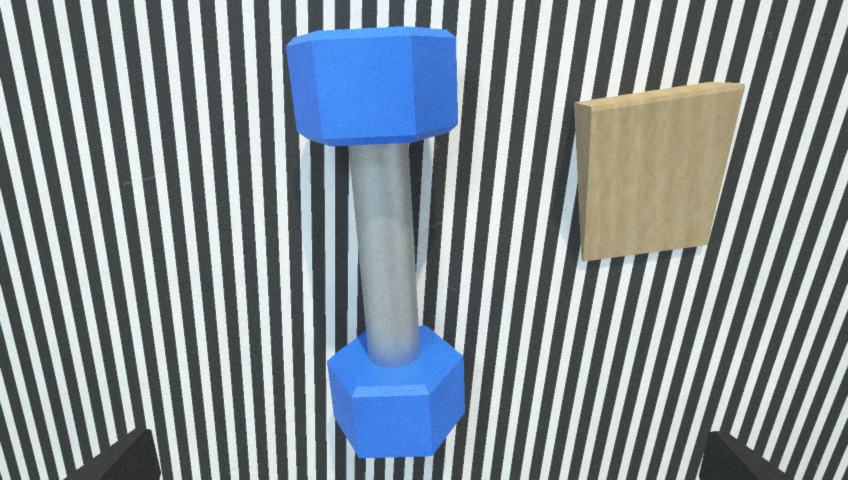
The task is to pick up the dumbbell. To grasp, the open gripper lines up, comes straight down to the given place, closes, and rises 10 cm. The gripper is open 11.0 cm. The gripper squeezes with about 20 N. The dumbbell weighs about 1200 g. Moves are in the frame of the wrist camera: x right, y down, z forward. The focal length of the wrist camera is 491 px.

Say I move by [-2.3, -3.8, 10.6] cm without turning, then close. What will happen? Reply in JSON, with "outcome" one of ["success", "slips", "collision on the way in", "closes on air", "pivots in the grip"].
{"outcome": "slips"}
